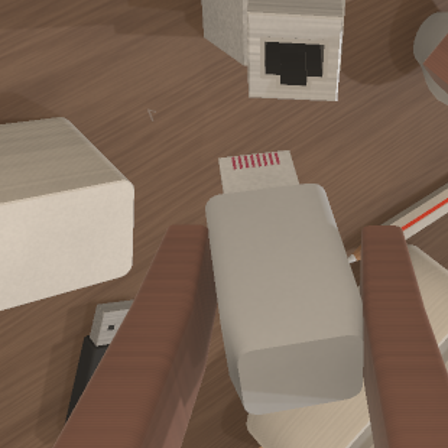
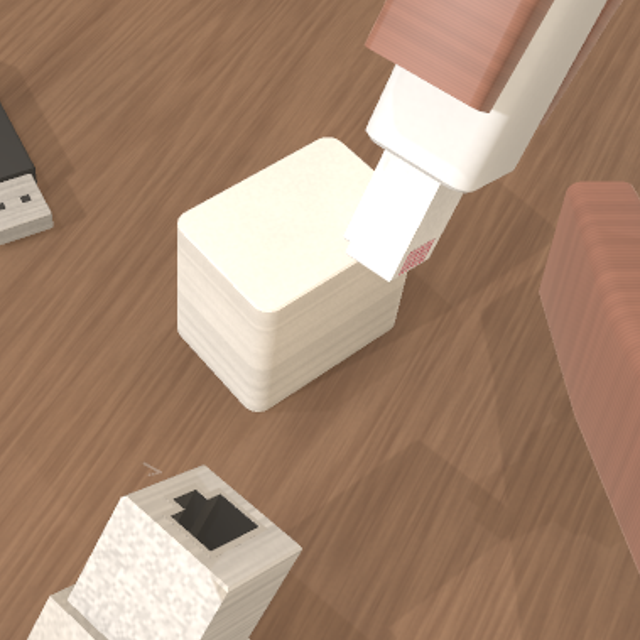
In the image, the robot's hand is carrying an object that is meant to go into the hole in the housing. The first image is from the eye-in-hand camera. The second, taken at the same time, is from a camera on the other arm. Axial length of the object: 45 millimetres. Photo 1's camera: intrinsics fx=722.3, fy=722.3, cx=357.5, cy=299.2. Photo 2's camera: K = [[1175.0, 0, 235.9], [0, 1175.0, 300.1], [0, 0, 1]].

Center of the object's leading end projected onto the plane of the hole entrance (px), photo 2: [242, 509]
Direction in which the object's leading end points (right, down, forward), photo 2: [-0.35, 0.80, 0.49]
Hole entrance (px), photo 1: [294, 59]
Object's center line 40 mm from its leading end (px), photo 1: [295, 344]
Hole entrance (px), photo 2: [215, 521]
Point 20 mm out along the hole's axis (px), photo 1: [294, 108]
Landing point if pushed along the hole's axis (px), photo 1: [261, 57]
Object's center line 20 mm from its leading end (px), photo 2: [458, 116]
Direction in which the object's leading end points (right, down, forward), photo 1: [-0.23, -0.69, 0.69]
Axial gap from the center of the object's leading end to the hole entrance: 41.1 mm
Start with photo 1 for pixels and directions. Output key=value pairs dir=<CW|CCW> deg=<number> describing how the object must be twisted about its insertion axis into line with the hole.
dir=CW deg=4
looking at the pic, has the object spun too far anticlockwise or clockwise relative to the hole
anticlockwise
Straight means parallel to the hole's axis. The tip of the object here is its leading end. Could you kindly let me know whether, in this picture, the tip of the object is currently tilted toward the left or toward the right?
The tip is tilted toward the left.
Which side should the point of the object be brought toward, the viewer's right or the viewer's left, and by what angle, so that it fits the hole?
The viewer's right, 9°
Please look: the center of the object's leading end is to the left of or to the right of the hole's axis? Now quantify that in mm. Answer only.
Left, 6.7 mm
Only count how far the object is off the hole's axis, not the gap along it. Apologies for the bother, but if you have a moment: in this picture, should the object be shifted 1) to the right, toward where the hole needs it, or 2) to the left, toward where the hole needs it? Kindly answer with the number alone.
1
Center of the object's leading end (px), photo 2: [387, 257]
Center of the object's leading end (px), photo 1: [255, 170]
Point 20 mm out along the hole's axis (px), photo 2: [284, 401]
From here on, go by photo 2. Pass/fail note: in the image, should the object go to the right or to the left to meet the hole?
To the left
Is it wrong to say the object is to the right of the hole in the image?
No
